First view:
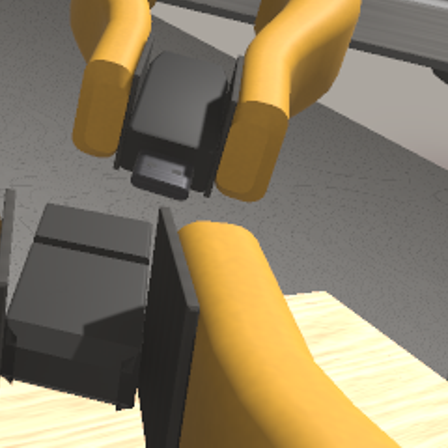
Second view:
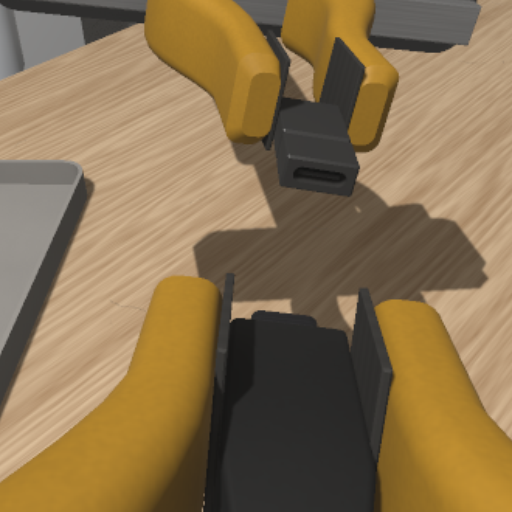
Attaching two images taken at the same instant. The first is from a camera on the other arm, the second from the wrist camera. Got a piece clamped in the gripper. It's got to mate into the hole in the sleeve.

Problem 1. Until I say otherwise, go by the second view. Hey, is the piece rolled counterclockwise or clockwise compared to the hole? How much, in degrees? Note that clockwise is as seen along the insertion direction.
6° counterclockwise
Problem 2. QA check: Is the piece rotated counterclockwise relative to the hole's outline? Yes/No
Yes
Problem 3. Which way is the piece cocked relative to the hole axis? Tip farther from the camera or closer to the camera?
farther
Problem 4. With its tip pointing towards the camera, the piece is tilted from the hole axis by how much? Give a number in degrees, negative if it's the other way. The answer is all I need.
-13
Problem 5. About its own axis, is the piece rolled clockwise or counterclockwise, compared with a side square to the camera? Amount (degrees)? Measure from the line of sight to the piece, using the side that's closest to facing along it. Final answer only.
8° clockwise
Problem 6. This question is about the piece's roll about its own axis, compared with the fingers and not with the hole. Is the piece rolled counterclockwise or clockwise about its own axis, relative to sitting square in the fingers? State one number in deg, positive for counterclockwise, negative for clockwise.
0
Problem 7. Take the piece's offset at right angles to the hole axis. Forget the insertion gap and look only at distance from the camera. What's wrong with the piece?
Too far from the camera.
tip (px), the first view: (158, 188)
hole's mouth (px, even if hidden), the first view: (95, 234)
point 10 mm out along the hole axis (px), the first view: (104, 195)
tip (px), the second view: (283, 320)
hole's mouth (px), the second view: (319, 177)
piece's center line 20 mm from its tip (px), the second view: (288, 424)
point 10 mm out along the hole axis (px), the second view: (328, 212)
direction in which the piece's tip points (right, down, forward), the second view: [0.12, -0.26, 0.96]
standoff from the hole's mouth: 28 mm
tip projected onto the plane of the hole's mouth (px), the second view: (270, 202)
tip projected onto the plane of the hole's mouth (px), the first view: (150, 294)
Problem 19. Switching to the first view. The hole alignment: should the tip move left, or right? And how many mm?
7 mm left
